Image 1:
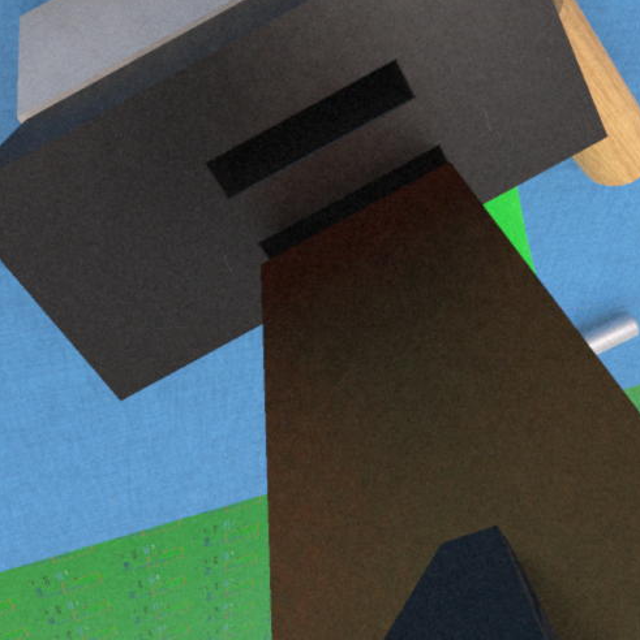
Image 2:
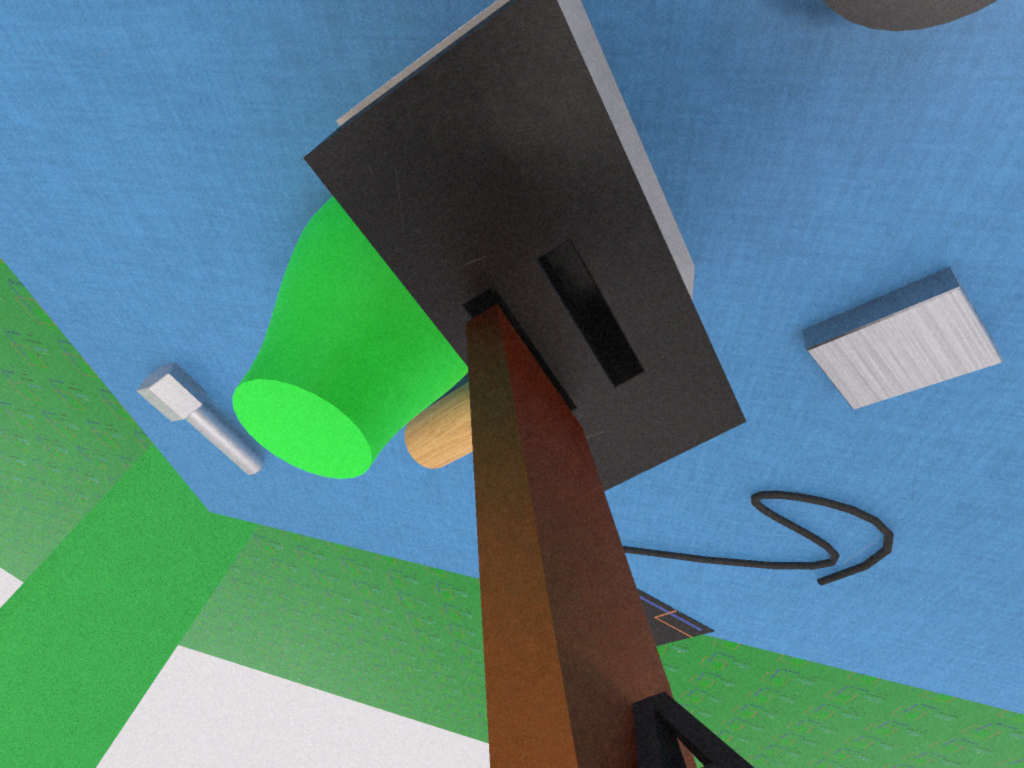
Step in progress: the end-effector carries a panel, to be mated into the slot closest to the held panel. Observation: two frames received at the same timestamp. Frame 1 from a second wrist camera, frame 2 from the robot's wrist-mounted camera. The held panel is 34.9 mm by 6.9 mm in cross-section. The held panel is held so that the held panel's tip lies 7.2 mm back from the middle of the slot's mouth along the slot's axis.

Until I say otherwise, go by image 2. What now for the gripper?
It's lined up and straight, so push it straight in.
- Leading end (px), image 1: (364, 229)
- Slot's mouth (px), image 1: (358, 211)
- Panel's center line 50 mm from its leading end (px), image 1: (442, 454)
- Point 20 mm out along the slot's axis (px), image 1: (378, 267)
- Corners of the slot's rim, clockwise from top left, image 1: (258, 243), (439, 145), (456, 179), (279, 275)
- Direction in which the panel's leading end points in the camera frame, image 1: [-0.16, -0.32, 0.93]
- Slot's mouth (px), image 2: (523, 360)
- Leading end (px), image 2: (528, 378)
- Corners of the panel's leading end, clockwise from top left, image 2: (465, 322), (496, 303), (582, 427), (554, 442)
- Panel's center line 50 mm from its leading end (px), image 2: (577, 595)
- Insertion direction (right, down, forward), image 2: [-0.10, -0.54, 0.83]
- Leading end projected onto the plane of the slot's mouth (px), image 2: (524, 360)
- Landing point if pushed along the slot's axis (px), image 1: (358, 210)
